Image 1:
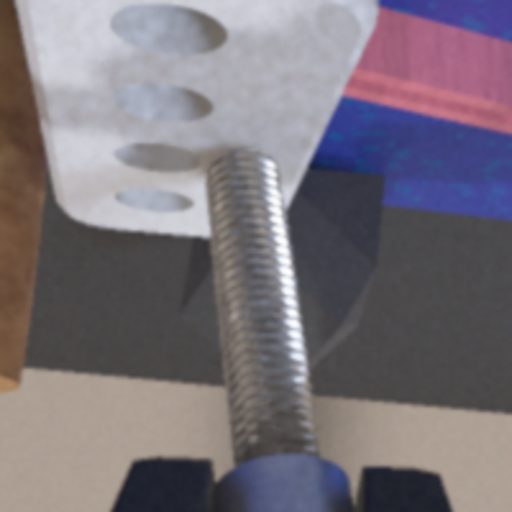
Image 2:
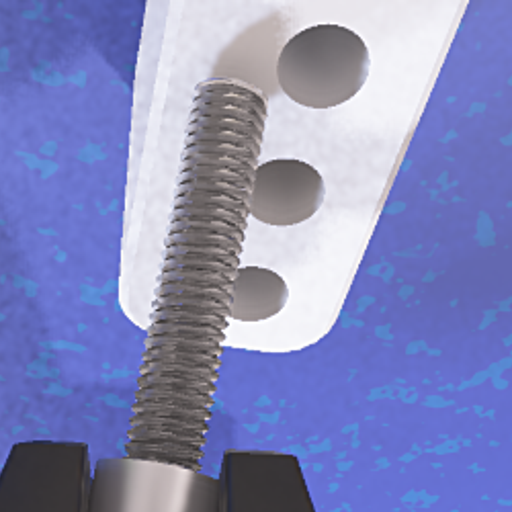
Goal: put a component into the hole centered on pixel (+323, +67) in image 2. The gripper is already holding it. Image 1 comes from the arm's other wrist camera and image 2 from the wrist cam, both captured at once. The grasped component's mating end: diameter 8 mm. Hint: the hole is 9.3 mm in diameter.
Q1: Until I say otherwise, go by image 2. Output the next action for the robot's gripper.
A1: Tilt the component's tail end 13° to the right and 27° toward the viewer, pivoting on its tip. Move the component 9 mm to the right and 1 mm toward the viewer. Then guide it straight in.
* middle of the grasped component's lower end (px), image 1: [241, 173]
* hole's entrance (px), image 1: [158, 158]
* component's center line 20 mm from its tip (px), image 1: [260, 323]
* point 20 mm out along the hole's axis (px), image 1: [149, 345]
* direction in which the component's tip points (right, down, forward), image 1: [-0.13, -0.86, 0.49]
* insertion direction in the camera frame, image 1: [0.04, -1.00, 0.03]
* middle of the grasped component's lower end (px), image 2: [231, 96]
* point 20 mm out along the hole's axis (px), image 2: [336, 197]
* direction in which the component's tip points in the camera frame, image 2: [0.18, -0.97, 0.14]
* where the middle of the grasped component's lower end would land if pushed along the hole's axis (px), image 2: [231, 85]
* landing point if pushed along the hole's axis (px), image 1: [242, 155]
